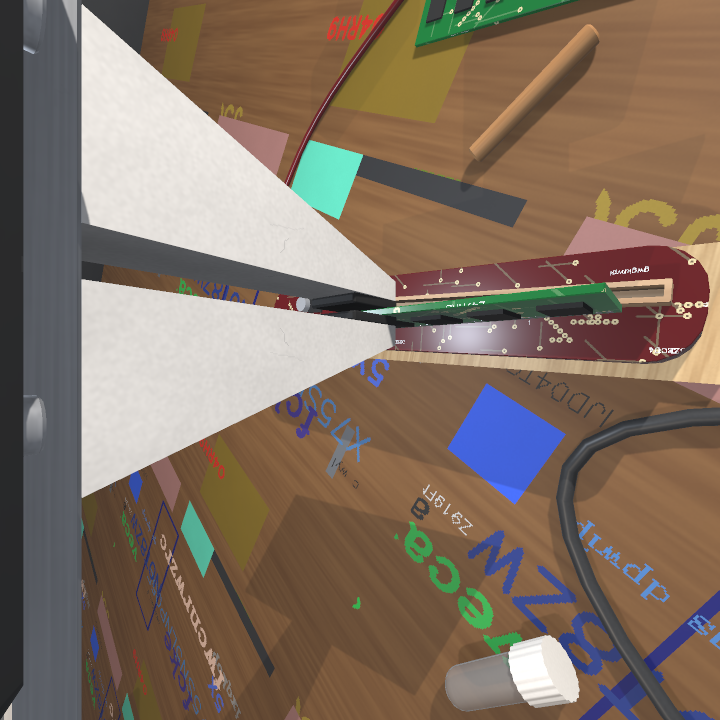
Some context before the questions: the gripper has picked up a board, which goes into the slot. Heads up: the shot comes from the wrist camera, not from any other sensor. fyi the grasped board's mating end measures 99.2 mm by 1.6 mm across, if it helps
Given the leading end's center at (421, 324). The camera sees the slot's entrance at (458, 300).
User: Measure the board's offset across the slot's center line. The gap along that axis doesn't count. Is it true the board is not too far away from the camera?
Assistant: No
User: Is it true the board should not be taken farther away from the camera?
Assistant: Yes
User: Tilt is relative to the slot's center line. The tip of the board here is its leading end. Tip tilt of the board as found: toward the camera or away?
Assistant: As found, the tip is tilted 3° away from the camera.
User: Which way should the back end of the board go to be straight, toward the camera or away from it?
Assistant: Away from the camera, by 3°.
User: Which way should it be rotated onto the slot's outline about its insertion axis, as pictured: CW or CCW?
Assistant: CW
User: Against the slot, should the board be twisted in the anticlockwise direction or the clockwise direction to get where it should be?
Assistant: clockwise
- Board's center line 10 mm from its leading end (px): (403, 321)
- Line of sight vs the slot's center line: 28 degrees
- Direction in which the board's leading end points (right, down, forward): [0.64, 0.00, 0.76]
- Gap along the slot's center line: 11.8 mm
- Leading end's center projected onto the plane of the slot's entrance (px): (440, 327)
